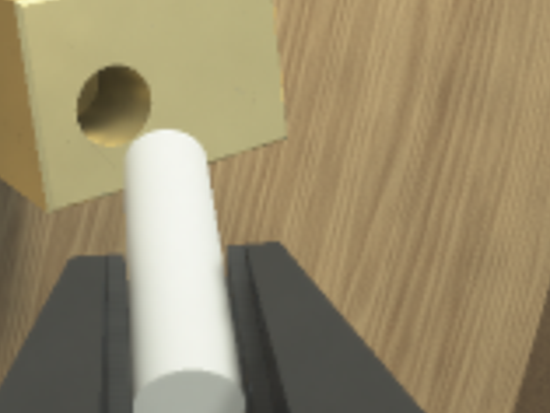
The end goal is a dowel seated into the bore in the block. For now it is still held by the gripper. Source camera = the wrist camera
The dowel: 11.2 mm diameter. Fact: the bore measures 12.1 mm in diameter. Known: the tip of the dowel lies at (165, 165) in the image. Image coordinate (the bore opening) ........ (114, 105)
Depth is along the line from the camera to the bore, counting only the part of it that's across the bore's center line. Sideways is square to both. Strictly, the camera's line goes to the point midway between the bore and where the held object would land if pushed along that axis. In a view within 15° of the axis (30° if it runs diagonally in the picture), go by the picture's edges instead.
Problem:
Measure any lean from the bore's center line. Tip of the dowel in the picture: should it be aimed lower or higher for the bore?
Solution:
lower

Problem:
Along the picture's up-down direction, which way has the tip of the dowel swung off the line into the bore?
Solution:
Upward

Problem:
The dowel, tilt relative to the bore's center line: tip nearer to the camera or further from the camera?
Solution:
further

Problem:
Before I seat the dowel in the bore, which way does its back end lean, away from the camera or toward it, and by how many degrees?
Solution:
Toward the camera, by 14.5 degrees.

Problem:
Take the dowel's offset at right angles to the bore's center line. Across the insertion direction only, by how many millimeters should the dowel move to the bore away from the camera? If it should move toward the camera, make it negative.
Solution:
-3 mm
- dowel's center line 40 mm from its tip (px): (184, 366)
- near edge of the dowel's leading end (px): (131, 144)
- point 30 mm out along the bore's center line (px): (224, 155)
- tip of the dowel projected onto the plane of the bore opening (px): (120, 142)
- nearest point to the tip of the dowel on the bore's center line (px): (159, 126)
